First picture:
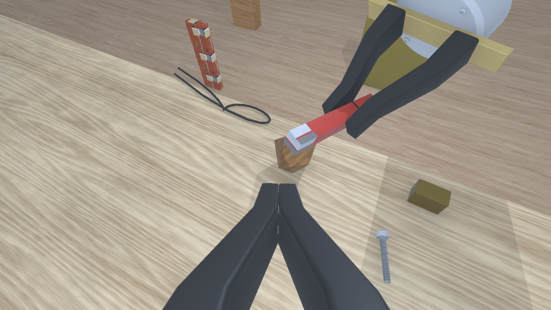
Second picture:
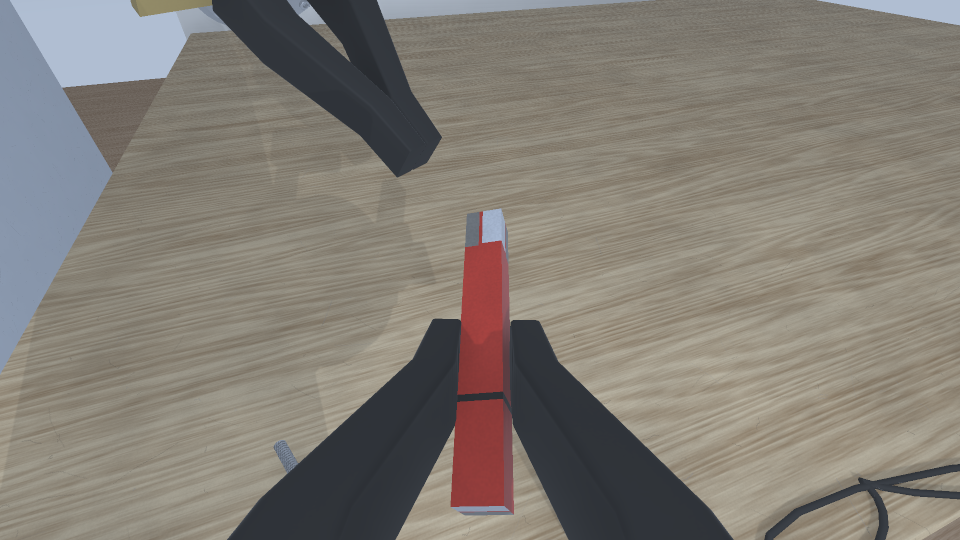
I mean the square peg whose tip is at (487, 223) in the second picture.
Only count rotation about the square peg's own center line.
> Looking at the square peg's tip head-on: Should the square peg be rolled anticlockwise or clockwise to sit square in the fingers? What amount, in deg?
13° anticlockwise
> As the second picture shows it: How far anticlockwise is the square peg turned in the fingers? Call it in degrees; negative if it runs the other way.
13
